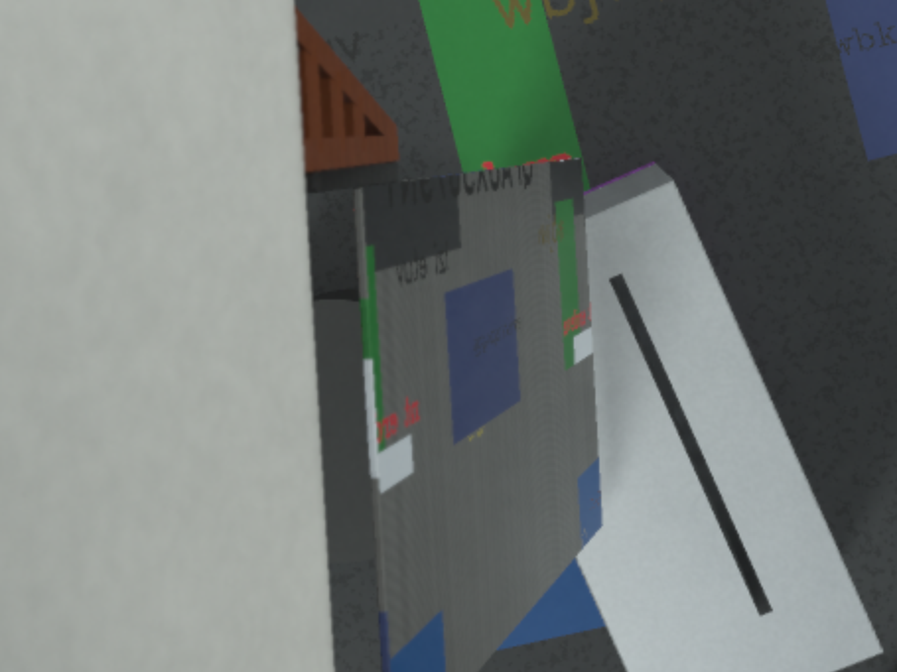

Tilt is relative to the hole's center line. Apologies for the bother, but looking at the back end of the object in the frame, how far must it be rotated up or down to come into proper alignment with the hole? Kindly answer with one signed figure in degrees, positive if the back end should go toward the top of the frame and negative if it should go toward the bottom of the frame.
-1.6°
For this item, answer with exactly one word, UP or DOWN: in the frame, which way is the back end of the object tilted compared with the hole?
UP
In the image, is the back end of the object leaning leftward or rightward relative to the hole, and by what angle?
Leftward, 14.9°
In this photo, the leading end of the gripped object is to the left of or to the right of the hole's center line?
Left
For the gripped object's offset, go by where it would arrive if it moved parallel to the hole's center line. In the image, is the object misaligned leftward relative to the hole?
Yes
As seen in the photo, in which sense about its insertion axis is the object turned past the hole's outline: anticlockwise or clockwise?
clockwise
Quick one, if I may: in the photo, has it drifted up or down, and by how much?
Up, 15.8 mm
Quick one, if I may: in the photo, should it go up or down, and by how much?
Down, 15.8 mm
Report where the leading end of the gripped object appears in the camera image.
[589, 341]
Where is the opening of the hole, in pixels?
[691, 445]
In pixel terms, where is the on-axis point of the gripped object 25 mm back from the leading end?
[545, 369]
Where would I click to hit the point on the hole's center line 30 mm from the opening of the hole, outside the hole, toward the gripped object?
[713, 504]
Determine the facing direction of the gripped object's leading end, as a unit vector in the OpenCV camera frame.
[0.34, -0.03, 0.94]
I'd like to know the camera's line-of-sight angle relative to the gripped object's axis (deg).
15.9
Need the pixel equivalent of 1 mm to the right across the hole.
6.8
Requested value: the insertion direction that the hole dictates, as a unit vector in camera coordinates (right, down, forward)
[0.08, -0.07, 0.99]
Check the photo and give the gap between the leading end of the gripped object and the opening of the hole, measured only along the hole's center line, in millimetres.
2.6
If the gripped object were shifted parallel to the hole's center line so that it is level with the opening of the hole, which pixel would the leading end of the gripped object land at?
[589, 338]
